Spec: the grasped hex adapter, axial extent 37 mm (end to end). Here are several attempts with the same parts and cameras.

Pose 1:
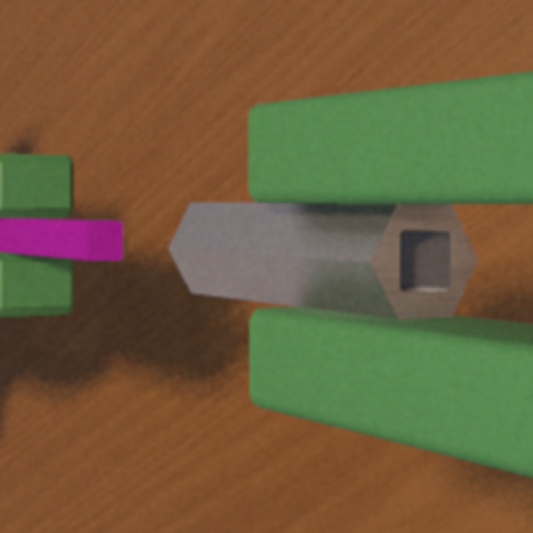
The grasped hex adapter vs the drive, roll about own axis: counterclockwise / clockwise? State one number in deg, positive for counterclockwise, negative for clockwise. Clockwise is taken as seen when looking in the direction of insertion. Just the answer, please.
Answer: 0
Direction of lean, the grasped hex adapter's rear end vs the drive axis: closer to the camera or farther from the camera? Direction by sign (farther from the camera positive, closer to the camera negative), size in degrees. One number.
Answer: 0
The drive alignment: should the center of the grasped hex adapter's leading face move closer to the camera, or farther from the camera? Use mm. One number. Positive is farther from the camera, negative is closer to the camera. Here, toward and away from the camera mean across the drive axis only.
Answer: 0
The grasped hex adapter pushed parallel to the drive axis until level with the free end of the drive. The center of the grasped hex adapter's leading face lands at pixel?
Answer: x=104, y=240

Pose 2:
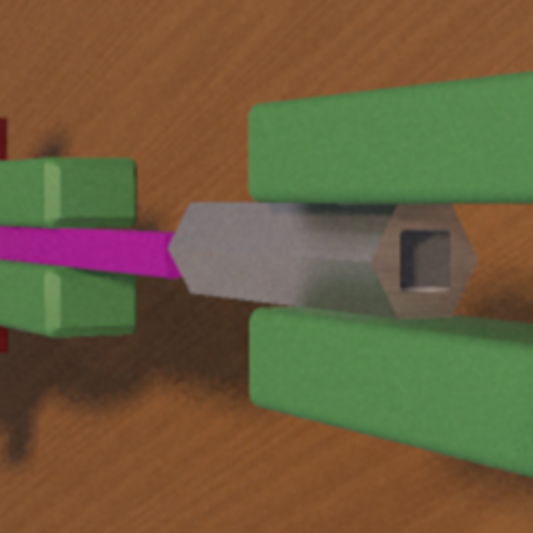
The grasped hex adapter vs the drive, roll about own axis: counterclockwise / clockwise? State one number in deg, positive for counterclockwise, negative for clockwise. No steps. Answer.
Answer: 0
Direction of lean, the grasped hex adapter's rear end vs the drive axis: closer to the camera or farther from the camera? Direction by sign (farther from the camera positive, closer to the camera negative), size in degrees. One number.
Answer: 0
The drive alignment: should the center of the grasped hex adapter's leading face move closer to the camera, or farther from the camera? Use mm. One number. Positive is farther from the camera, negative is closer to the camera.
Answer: 0
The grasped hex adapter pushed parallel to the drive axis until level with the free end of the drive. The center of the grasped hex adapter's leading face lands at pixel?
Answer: x=185, y=245

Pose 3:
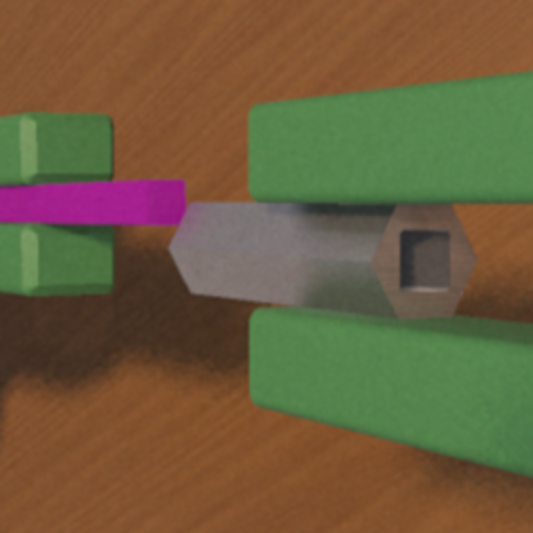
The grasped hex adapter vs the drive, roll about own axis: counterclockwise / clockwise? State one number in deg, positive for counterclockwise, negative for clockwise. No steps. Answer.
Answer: 0
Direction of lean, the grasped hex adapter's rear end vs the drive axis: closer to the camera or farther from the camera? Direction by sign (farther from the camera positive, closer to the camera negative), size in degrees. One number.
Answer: -2
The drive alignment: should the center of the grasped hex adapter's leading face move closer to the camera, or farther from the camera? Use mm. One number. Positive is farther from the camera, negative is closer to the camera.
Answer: -5
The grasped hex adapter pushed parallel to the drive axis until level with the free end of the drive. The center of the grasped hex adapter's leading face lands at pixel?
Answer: x=194, y=246

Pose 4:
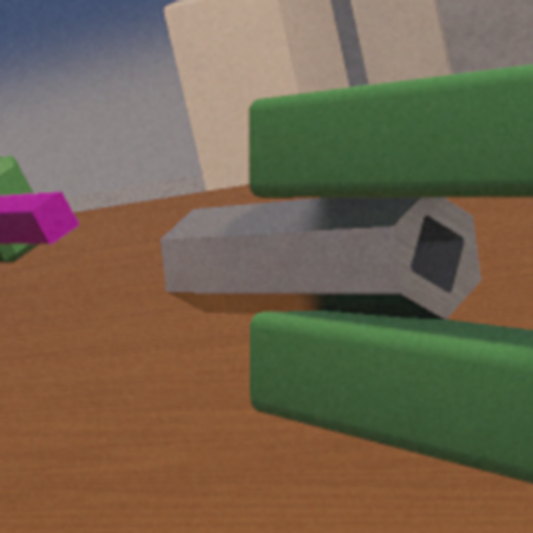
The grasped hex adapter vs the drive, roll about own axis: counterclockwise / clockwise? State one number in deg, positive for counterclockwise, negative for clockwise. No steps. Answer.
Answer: 34
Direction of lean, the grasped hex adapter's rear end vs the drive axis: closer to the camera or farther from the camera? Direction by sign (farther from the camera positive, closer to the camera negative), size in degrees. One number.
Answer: 4
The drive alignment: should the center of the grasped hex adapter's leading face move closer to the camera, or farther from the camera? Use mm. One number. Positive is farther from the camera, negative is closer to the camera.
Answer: -6
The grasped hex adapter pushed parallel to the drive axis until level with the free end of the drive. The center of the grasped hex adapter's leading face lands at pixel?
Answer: x=87, y=258

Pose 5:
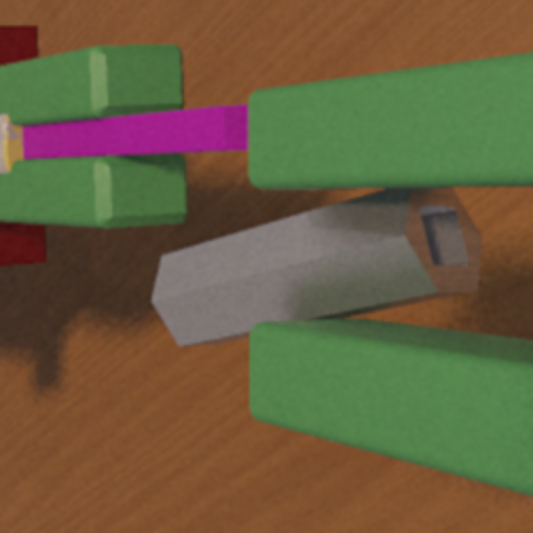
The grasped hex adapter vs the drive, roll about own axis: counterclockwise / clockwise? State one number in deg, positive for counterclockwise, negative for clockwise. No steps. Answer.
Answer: -3
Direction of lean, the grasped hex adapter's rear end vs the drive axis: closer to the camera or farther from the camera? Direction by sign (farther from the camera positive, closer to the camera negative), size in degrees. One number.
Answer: 13
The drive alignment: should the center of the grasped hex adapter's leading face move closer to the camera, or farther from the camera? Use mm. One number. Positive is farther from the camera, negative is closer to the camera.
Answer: 10
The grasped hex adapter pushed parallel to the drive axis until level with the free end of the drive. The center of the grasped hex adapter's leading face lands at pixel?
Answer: x=176, y=298

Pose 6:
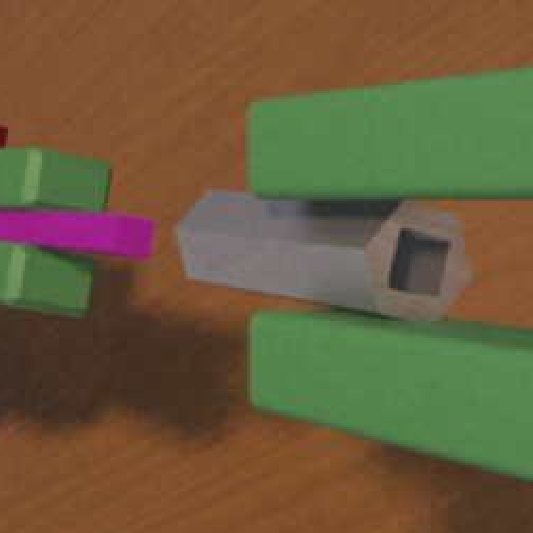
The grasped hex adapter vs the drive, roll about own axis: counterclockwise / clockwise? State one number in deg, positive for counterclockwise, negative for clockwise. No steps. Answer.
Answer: -2
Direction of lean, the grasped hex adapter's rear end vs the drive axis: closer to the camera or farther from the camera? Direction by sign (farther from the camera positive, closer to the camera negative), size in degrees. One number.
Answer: -2
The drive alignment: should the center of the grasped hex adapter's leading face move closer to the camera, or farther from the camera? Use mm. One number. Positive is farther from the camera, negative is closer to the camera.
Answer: 4
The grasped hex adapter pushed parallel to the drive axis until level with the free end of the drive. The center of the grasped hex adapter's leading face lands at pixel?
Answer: x=114, y=232

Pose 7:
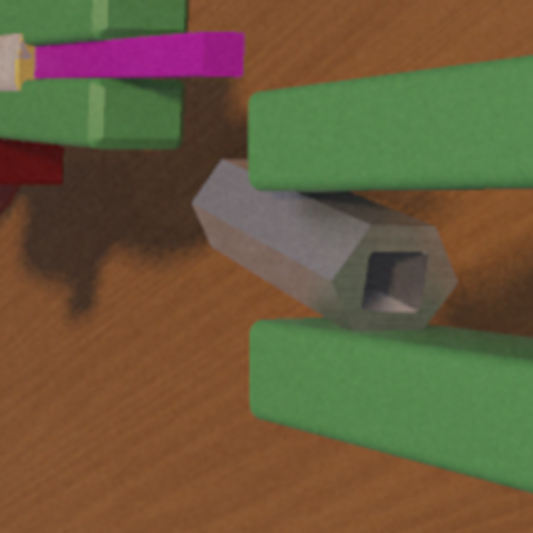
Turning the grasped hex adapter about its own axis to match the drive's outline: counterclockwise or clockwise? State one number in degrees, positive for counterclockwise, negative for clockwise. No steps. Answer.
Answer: 0
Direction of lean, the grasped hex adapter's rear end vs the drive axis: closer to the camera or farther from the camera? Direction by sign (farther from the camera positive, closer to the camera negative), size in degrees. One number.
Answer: -7
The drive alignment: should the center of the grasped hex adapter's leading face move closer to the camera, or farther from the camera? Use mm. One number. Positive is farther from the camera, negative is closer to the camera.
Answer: 0
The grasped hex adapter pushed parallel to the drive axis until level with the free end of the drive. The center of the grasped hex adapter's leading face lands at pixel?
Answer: x=211, y=198

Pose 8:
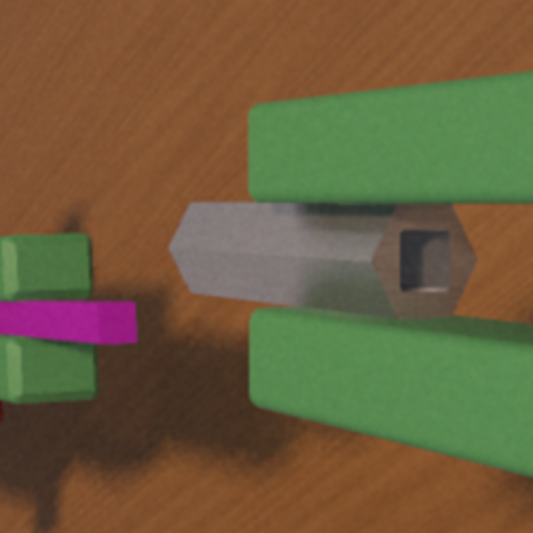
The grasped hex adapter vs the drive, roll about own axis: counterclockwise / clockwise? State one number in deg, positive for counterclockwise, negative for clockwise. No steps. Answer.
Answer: 0
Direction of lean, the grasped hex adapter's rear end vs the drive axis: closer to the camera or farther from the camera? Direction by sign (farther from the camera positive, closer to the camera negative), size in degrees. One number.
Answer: 4
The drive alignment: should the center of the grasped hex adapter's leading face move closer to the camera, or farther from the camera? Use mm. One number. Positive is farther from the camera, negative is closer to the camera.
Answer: -3
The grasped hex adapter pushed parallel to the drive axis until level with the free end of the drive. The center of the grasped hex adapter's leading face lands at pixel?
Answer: x=132, y=252
